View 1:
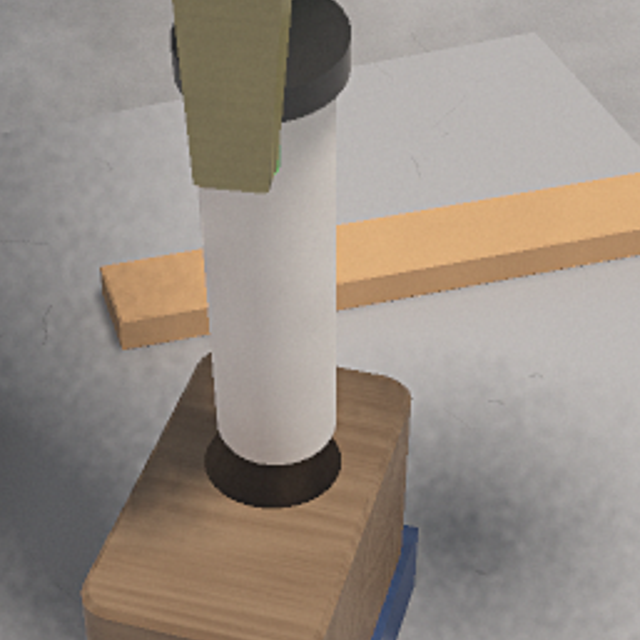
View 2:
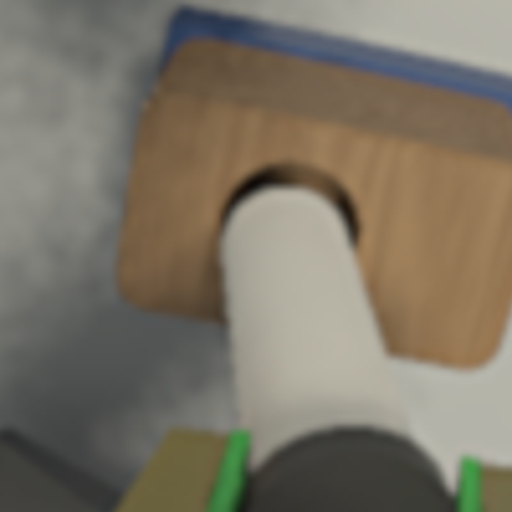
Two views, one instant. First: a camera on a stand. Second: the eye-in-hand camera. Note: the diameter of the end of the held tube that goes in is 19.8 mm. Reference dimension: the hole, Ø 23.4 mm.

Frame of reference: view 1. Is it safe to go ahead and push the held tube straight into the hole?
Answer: No. Tilt the held tube's back end 7° away from the viewer, pivoting on its leading end. Then push it straight in.
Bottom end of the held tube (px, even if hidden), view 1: (277, 422)
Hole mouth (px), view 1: (273, 460)
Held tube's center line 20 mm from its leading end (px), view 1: (273, 339)
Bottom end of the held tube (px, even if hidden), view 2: (283, 243)
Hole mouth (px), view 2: (289, 228)
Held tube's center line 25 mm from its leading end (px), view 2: (299, 315)
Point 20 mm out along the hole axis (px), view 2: (284, 279)
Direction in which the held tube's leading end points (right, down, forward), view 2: [-0.21, -0.51, 0.84]
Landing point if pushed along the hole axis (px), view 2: (286, 224)
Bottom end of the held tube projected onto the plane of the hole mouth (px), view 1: (277, 457)
